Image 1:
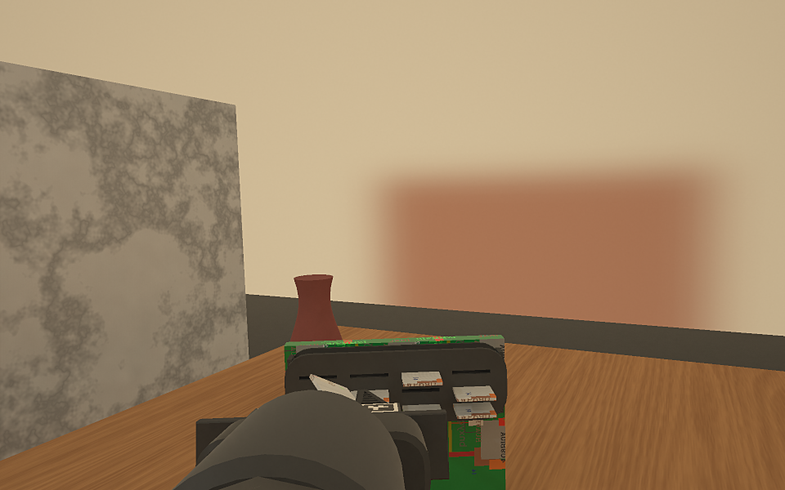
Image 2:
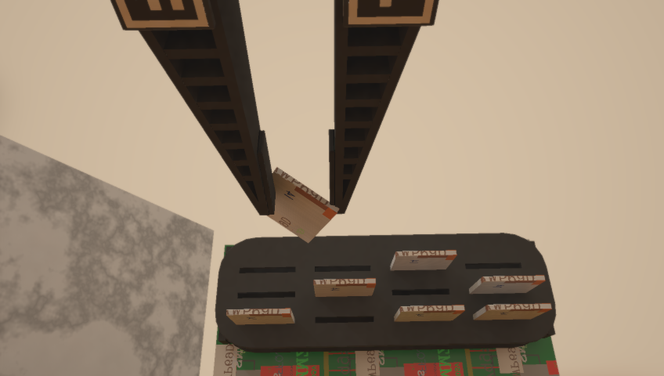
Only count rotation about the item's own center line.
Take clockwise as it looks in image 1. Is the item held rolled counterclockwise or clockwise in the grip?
clockwise
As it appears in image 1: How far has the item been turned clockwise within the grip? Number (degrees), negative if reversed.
30
